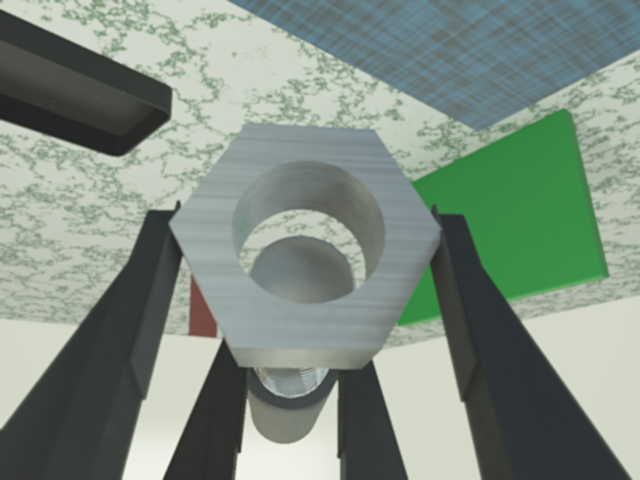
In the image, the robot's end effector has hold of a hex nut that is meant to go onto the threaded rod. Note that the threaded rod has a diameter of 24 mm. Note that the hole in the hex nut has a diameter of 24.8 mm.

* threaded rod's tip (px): (301, 283)
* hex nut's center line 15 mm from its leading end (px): (307, 240)
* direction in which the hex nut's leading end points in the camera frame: [-0.08, 0.35, 0.93]
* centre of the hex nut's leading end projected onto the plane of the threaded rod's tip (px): (300, 282)

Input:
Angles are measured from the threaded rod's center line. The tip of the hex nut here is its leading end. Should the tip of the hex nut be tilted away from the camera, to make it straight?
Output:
No

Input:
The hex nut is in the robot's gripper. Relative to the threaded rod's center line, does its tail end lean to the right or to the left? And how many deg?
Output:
1° right

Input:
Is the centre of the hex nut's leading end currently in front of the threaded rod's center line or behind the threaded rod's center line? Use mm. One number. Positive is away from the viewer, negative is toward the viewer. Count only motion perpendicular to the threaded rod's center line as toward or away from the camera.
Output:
0.4
